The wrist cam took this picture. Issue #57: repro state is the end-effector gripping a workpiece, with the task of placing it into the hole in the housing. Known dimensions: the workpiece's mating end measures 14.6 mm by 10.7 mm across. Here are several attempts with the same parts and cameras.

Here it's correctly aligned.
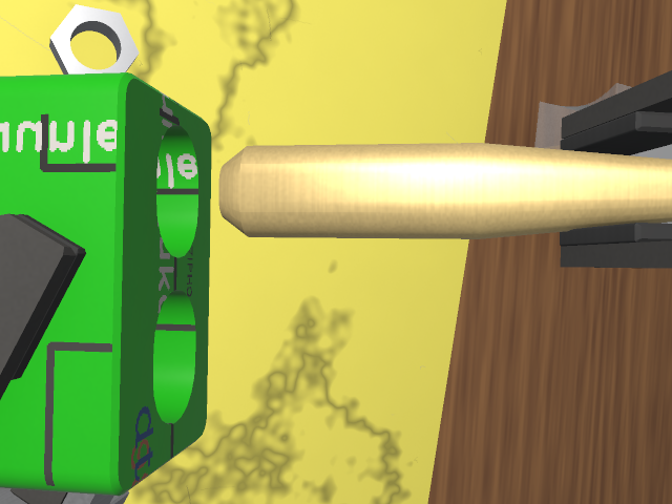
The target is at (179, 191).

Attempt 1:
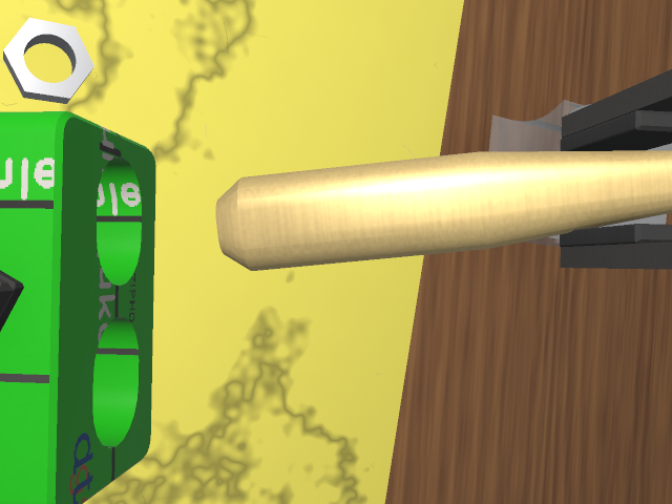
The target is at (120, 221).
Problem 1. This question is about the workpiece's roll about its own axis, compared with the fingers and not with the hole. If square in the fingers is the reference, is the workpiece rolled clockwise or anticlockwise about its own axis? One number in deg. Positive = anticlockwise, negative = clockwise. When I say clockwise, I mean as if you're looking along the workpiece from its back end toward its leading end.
4.5
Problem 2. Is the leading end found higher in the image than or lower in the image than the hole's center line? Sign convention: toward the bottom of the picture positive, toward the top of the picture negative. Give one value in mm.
1
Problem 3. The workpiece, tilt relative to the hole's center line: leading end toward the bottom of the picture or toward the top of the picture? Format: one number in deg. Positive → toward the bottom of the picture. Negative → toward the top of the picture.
6.1
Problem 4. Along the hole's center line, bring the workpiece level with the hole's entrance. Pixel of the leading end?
(105, 225)
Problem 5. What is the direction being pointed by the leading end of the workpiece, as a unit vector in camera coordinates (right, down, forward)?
[-0.99, 0.10, 0.09]

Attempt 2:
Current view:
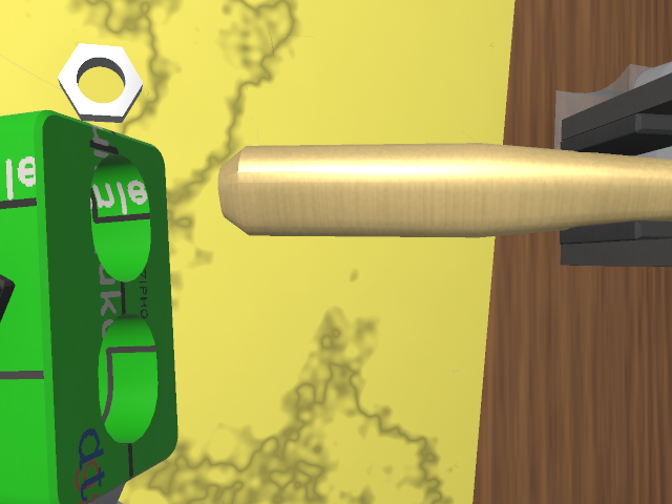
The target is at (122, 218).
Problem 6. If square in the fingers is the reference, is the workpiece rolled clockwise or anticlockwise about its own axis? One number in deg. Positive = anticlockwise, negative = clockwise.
29.6
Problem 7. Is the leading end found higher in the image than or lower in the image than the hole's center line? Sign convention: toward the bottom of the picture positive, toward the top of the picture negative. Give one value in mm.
-3
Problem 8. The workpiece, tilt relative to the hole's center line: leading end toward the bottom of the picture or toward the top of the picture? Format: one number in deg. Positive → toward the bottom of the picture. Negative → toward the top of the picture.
-4.9
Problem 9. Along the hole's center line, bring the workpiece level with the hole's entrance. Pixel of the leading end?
(121, 201)
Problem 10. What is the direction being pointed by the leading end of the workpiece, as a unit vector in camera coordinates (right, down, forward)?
[-0.99, -0.01, 0.15]

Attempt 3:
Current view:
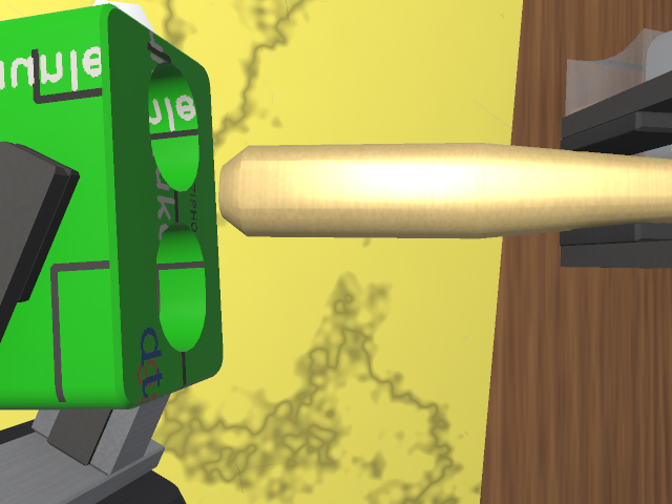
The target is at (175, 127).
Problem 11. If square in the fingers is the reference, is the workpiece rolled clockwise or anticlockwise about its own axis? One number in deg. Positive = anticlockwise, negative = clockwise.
-5.8
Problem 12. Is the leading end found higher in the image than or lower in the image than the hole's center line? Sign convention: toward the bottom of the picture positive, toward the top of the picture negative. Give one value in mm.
11
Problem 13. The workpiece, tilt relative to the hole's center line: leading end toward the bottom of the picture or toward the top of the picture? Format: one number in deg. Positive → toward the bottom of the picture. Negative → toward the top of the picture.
-4.9
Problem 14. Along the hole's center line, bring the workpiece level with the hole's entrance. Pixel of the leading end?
(173, 196)
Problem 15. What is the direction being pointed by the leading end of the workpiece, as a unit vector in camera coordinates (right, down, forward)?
[-0.99, -0.01, 0.15]

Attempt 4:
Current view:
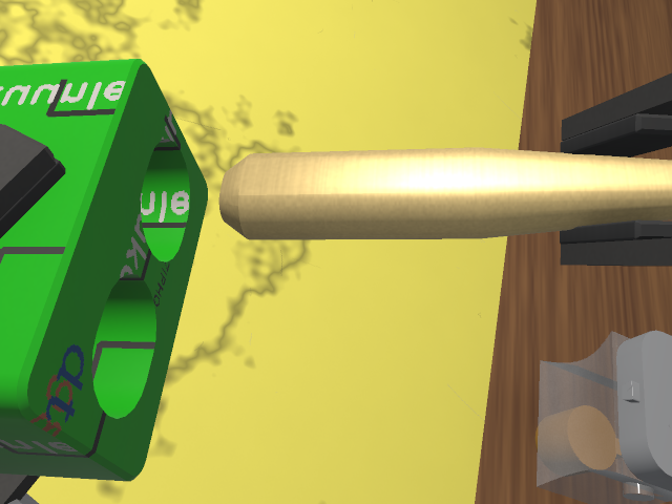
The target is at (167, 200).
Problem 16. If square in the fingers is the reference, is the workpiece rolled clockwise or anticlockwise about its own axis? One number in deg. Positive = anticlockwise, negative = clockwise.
-31.2
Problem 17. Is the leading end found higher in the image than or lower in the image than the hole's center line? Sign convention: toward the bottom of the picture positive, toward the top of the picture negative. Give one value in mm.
0
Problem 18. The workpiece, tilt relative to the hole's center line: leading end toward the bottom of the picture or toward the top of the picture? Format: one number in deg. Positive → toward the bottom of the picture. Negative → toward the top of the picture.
0.0
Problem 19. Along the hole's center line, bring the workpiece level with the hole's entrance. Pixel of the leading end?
(160, 198)
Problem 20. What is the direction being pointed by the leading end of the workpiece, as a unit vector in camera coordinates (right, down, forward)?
[-0.99, 0.00, 0.17]

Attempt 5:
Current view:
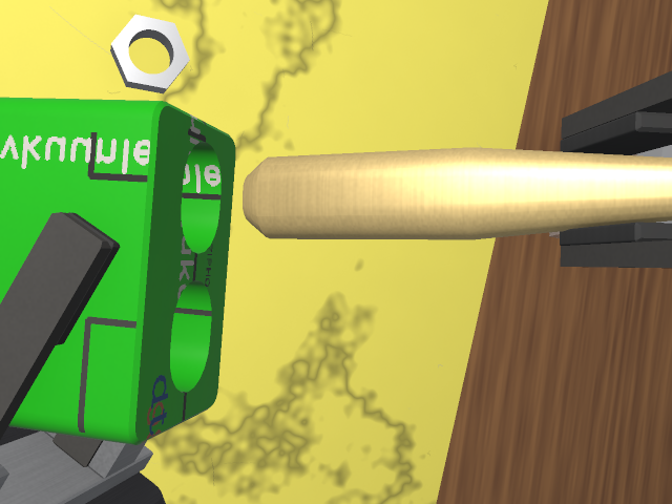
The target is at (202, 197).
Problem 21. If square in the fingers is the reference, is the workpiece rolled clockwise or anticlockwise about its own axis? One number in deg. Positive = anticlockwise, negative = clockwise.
-0.4
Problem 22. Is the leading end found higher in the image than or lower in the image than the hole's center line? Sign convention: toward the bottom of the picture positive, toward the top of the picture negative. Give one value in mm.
0
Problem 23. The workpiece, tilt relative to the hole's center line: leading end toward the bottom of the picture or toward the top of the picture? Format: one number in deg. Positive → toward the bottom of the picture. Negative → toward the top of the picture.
3.9
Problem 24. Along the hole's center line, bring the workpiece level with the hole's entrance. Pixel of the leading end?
(190, 195)
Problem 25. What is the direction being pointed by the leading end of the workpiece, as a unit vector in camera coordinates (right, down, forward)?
[-0.93, -0.01, 0.38]

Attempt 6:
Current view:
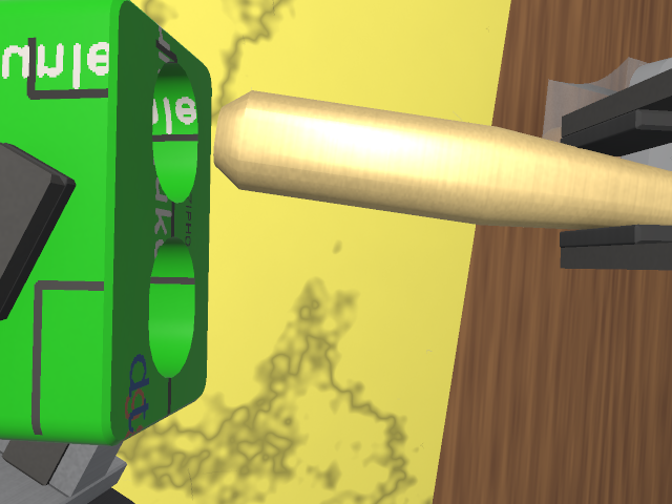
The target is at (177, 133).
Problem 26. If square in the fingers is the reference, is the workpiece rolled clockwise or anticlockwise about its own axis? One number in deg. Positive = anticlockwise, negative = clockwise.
0.6
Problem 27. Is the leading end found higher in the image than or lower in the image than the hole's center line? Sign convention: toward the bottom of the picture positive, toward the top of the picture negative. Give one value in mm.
1
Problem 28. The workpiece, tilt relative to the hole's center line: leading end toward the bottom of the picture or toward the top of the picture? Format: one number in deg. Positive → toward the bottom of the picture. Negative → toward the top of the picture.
-9.2
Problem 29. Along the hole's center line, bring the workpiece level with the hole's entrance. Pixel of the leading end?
(169, 137)
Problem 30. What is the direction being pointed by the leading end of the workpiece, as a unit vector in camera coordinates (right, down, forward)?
[-0.99, -0.15, -0.01]
